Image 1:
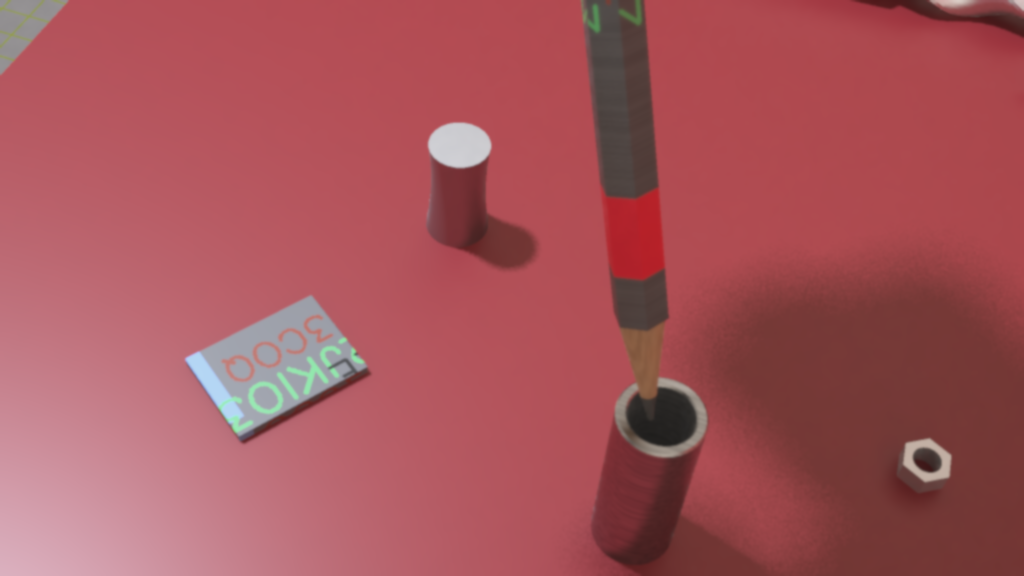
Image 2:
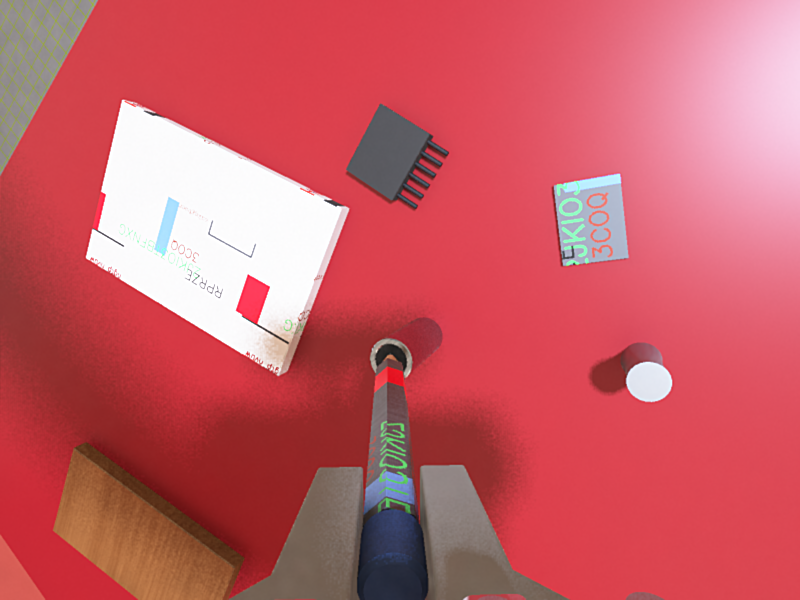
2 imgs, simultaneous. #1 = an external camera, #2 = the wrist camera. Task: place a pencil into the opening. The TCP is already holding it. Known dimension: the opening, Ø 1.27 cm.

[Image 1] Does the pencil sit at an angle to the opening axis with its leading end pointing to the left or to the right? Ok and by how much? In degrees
15° right

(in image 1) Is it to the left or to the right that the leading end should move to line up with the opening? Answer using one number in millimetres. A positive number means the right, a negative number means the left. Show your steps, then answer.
Leading end at (650, 418), opening at (662, 414)
Gap along the axis ≈ 0.3 mm
Pushed straight in, it lands at (650, 419)
Its miss has a component of 10.3 px to the left
Scale that way ≈ 5.64 px/mm
Offset = 10.3 / 5.64 = 1.8 mm
Answer: 1.8

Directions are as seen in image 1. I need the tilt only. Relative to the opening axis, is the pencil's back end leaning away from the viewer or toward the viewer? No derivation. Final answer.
away

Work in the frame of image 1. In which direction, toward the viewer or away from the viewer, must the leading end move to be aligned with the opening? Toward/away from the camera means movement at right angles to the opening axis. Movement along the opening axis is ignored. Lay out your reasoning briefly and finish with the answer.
Image 1: leading end at (650, 418), opening at (662, 414)
Image 2: leading end at (390, 354), opening at (390, 360)
Let g be the gap along the axis, d the offset away from image 1's camera, and s the offset to the right in image 1
s ≈ -1.8 mm
In image 1 it looks -1.2 mm out along the axis: 0.56 g + 0.83 d + 0.01 s = -1.2
In image 2 it looks -1.9 mm across the axis (down is positive): 0.99 d + 0.13 s = -1.9
Solving: g = 0.4 mm, d = -1.7 mm
Answer: away
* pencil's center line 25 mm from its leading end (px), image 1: (640, 303)
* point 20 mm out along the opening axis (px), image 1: (679, 350)
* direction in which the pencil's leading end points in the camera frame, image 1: [0.13, 0.83, 0.54]
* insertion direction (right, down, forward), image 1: [-0.05, 0.62, 0.78]
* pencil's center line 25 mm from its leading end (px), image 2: (390, 374)
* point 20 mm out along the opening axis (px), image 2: (369, 376)
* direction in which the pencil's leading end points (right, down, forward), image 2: [-0.03, -0.15, 0.99]
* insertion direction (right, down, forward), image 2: [0.34, -0.15, 0.93]
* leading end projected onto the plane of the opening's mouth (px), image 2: (390, 354)

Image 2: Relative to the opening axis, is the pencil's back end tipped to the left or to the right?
right

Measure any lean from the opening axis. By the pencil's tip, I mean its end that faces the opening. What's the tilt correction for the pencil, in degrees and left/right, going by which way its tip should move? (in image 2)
21° right
